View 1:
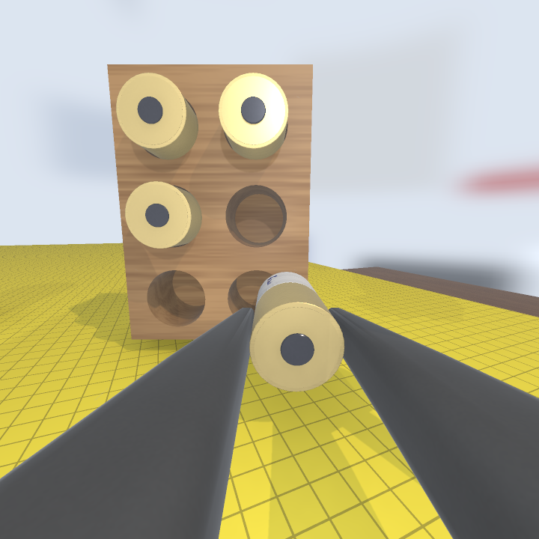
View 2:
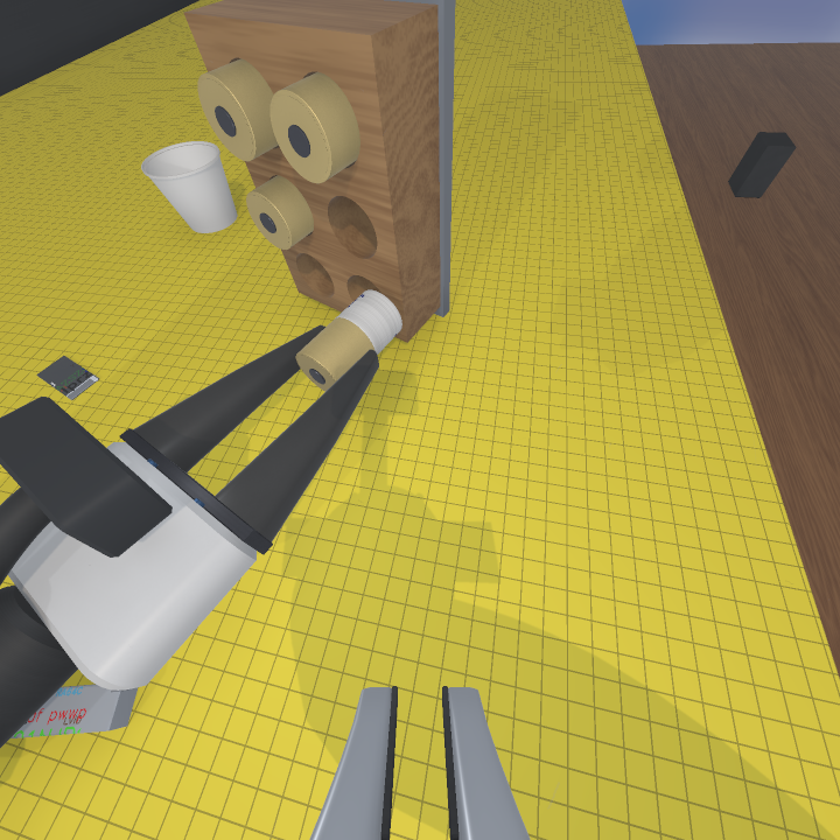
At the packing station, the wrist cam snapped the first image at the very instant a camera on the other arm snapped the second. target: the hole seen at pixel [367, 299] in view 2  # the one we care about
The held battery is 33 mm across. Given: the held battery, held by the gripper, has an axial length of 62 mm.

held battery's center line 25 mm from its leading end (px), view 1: [289, 314]
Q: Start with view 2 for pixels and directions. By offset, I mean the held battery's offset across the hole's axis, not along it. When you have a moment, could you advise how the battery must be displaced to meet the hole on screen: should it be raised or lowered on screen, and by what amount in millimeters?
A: Raised, 12.2 mm
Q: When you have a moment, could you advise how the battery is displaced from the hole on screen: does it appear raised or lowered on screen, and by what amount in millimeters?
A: Lowered, 12.2 mm
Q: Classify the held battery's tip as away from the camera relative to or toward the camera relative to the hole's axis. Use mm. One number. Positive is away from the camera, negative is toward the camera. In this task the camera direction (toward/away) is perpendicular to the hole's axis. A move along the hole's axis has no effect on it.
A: -12.0
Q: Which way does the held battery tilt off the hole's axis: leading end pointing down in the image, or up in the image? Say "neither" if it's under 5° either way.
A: neither
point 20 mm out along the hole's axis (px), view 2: [348, 317]
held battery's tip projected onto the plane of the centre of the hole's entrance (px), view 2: [387, 306]
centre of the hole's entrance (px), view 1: [256, 298]
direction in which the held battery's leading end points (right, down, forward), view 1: [0.00, -0.16, 0.99]
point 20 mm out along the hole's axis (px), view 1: [255, 309]
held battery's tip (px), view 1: [286, 300]
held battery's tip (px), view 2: [381, 312]
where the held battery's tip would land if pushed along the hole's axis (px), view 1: [285, 297]
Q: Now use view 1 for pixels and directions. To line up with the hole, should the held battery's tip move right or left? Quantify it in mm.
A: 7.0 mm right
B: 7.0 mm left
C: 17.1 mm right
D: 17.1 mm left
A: D
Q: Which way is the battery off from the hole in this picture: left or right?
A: right
